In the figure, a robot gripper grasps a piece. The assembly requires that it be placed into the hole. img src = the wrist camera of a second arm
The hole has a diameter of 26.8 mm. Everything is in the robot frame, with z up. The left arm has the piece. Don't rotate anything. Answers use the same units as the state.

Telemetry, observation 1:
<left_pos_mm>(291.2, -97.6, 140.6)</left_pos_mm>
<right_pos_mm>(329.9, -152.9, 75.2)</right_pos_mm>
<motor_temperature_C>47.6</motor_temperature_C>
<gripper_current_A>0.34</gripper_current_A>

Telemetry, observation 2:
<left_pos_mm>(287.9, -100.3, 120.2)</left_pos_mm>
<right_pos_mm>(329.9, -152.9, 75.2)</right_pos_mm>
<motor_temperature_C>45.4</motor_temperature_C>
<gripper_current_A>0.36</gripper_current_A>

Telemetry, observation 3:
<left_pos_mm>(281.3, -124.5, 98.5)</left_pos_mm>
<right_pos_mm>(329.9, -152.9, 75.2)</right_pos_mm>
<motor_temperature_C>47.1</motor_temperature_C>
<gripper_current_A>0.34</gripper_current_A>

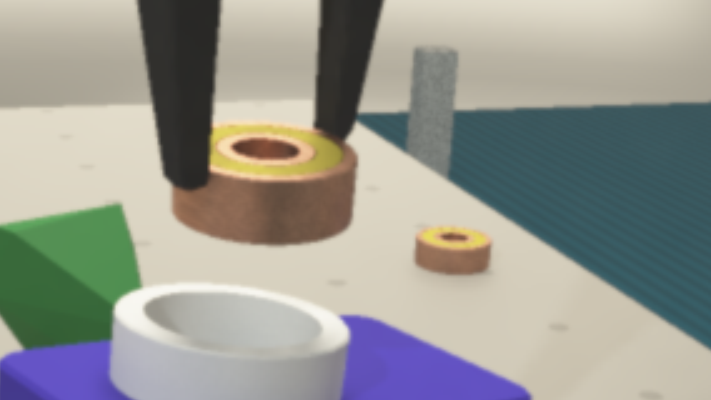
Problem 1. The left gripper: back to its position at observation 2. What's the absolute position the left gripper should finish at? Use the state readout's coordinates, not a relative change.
(287.9, -100.3, 120.2)
